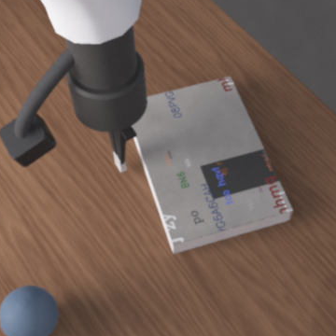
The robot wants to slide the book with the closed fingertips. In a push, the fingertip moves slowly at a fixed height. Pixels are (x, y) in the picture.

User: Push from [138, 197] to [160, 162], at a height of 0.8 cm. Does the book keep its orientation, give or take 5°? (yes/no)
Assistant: no
